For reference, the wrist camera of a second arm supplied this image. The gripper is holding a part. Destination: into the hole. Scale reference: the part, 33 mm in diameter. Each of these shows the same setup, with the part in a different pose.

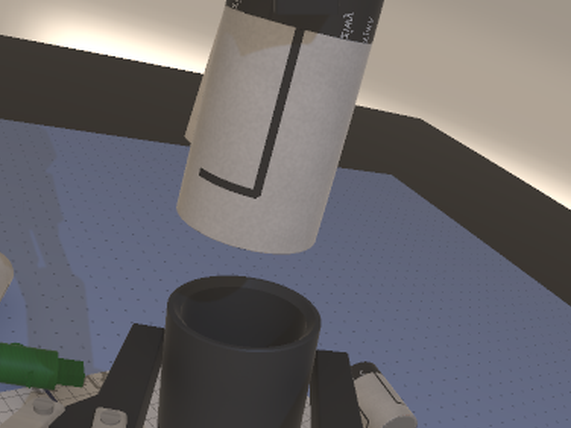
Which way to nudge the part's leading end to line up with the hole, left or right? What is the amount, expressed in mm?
right, 3 mm
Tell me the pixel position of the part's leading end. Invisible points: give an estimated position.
x=245, y=223
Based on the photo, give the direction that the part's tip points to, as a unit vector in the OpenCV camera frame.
[-0.25, 0.94, 0.22]

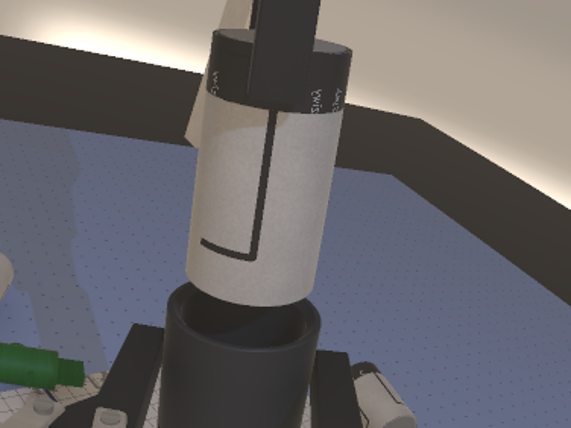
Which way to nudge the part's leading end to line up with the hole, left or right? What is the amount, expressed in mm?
0 mm
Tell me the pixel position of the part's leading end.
x=249, y=276
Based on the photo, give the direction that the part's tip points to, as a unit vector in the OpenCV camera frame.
[-0.14, 0.96, 0.24]

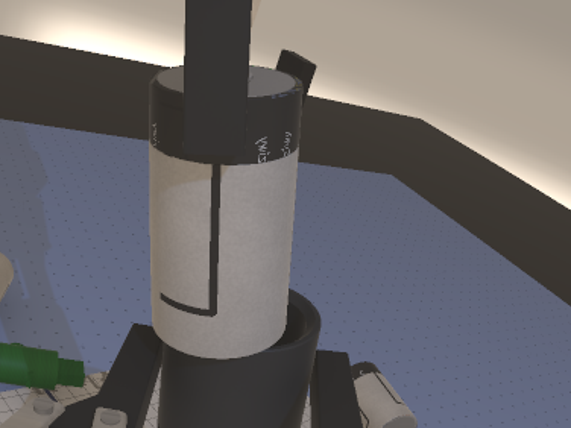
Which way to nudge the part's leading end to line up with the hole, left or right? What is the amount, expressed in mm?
right, 6 mm
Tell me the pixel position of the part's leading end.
x=218, y=320
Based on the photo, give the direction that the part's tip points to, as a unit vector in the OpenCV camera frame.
[-0.05, 0.95, 0.30]

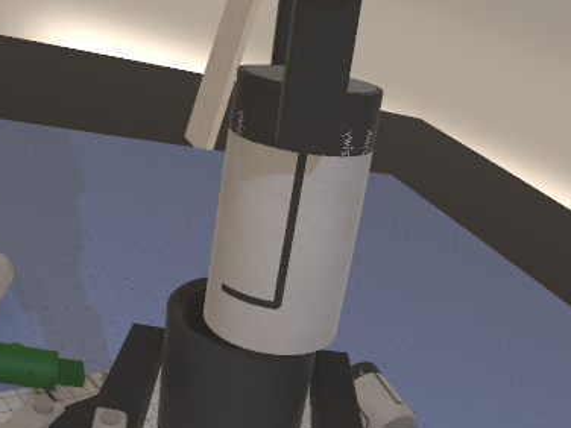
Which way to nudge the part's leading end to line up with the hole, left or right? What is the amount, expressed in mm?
left, 7 mm
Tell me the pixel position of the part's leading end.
x=269, y=322
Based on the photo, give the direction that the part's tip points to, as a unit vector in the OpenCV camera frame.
[-0.15, 0.97, 0.21]

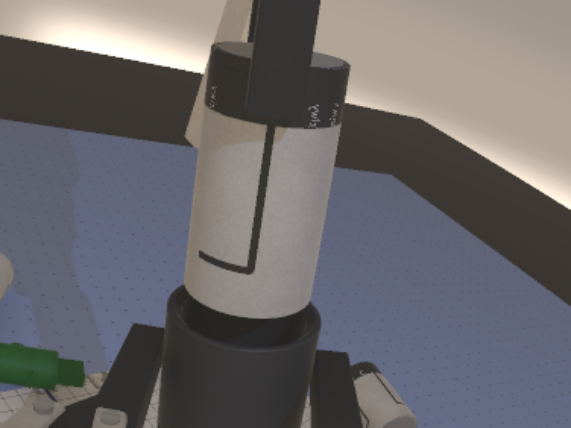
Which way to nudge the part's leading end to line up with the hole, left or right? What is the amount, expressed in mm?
0 mm
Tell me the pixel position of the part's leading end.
x=247, y=287
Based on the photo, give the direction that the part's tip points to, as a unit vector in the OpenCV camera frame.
[-0.14, 0.96, 0.24]
